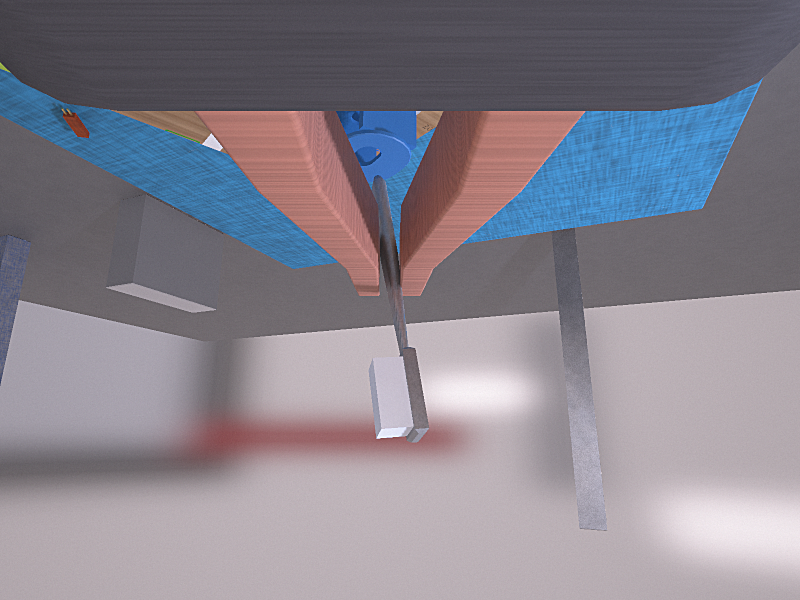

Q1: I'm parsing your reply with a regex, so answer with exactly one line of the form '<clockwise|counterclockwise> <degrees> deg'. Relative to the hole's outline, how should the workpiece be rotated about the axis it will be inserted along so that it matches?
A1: clockwise 22 deg
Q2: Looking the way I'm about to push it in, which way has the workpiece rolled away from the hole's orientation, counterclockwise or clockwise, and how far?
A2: Counterclockwise, 22°.
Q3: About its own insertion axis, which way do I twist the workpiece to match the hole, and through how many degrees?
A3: Clockwise, through 22 degrees.
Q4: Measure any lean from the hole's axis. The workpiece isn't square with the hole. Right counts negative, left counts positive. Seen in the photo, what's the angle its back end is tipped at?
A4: -7°
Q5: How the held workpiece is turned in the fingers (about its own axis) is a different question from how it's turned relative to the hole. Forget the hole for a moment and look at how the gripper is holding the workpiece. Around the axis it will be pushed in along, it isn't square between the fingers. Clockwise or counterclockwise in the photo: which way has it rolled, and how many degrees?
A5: clockwise, 10 degrees
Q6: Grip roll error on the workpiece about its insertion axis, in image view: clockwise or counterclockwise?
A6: clockwise
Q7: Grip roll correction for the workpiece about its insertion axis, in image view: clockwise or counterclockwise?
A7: counterclockwise
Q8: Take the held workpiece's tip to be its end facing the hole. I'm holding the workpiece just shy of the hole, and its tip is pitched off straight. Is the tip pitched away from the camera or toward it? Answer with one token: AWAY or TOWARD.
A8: AWAY
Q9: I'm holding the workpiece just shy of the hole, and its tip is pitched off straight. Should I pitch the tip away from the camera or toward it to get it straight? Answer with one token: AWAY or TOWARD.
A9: TOWARD
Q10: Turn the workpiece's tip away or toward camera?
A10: toward
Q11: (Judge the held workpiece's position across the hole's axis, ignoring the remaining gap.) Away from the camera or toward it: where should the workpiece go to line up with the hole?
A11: Away from it
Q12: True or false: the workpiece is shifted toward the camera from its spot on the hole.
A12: True
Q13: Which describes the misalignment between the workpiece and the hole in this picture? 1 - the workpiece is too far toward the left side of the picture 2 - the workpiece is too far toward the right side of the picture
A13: 2
